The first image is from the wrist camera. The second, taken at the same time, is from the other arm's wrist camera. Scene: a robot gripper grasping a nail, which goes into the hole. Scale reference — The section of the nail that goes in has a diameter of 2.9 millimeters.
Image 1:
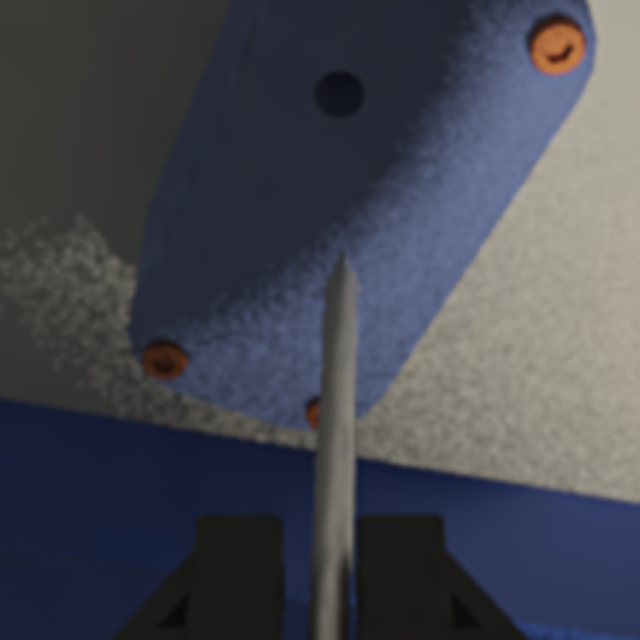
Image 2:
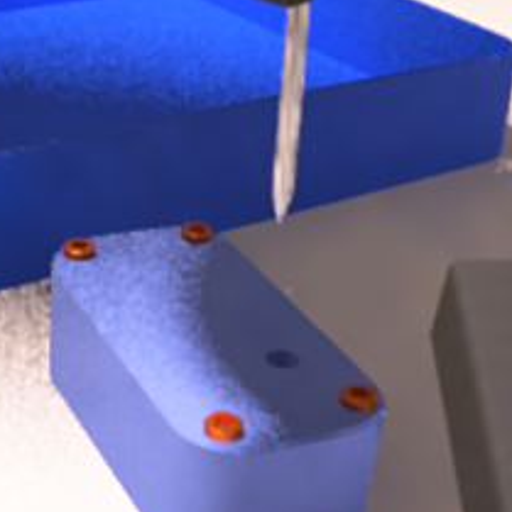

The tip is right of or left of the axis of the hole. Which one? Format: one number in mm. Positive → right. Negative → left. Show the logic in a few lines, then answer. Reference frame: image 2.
Tip at (279, 222), hole at (282, 359)
Gap along the axis ≈ 20.6 mm
Pushed straight in, it lands at (263, 351)
Its miss has a component of 20.6 px left
Scale that way ≈ 6.99 px/mm
Offset = 20.6 / 6.99 = 2.9 mm
Answer: -2.9
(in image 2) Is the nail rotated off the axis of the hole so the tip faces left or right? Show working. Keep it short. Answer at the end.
Tip at (279, 222)
20 mm back along its center line: (292, 82)
If it were straight, that would be at (296, 85)
The difference has a component of 4.4 px left
At about 7.68 px/mm, that's 4.4 / 7.68 = 0.6 mm
Its tail end leans asin(0.6 / 20) = 2° that way, so its tip points right
Answer: Right
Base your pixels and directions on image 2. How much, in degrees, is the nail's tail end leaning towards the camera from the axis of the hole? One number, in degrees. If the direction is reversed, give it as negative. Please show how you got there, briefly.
Tip at (279, 222)
20 mm back along its center line: (292, 82)
If it were straight, that would be at (296, 85)
The difference has a component of 2.8 px away from the camera
At about 2.55 px/mm, that's 2.8 / 2.55 = 1.1 mm
Its tail end leans asin(1.1 / 20) = 3° that way, so its tip points towards the camera
Answer: -3
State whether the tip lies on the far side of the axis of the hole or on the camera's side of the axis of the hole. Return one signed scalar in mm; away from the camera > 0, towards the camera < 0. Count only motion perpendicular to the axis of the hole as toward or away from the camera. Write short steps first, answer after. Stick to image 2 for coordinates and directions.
Image 2: tip at (279, 222), hole at (282, 359)
Image 1: tip at (343, 253), hole at (339, 94)
Let g be the gap along the axis, d the offset away from image 2's camera, and s the offset to the right in image 2
s ≈ -2.9 mm
In image 2 it looks 18.4 mm out along the axis: 0.85 g + 0.52 d = 18.4
In image 1 it looks 0.3 mm across the axis (right is positive): -0.84 d - 0.54 s = 0.3
Solving: g = 20.7 mm, d = 1.5 mm
Answer: +1.5
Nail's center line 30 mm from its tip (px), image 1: (332, 521)
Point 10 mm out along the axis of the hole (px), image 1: (339, 152)
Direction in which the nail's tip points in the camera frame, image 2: [-0.04, 0.91, 0.42]
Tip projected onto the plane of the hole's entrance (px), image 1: (342, 125)
